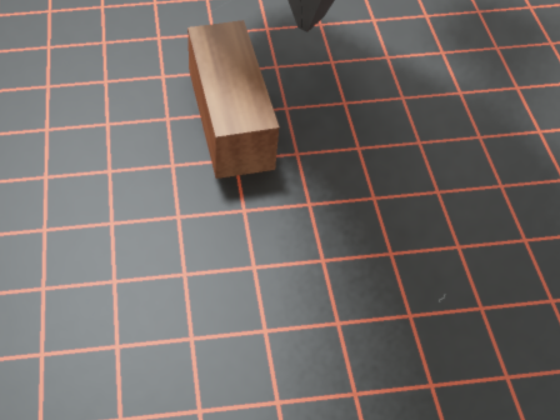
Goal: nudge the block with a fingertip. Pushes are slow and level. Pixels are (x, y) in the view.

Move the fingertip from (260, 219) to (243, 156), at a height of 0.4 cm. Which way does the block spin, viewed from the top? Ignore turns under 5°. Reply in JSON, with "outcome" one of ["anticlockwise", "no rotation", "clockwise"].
{"outcome": "no rotation"}
